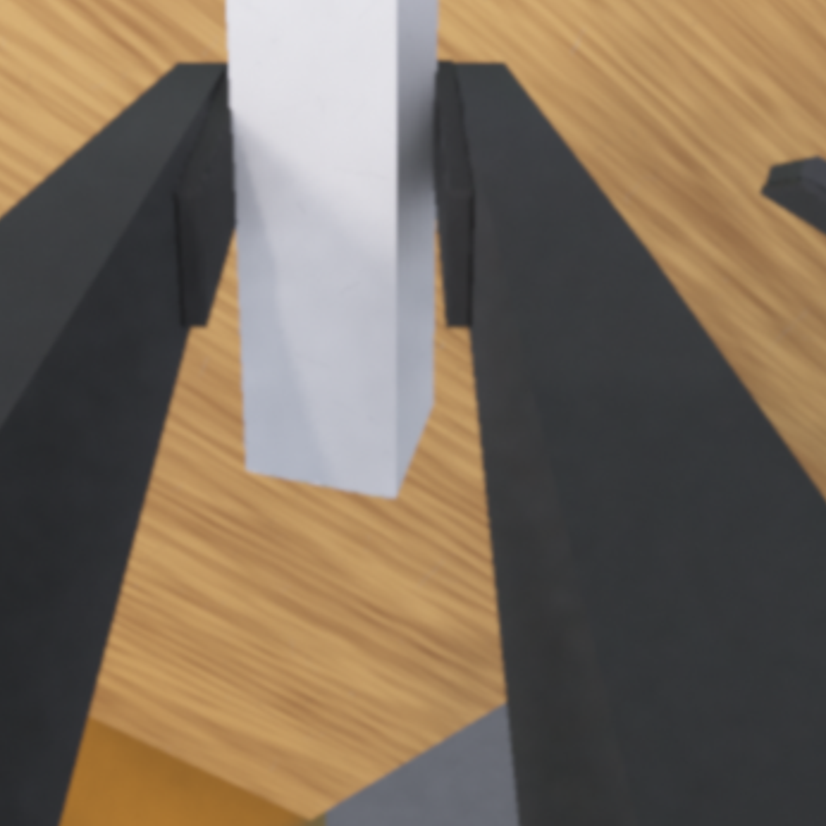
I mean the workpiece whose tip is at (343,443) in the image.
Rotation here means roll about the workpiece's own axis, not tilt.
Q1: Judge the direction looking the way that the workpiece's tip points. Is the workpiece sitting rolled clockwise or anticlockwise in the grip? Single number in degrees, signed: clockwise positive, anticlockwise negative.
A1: 15
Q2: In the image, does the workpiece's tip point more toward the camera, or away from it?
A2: away
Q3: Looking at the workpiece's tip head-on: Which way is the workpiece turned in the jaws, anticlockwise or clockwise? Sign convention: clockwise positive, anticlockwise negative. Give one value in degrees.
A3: -15
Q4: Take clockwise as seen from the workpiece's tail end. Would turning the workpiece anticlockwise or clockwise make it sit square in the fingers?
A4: anticlockwise
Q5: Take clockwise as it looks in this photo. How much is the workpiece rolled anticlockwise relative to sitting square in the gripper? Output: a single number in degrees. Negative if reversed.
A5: -15
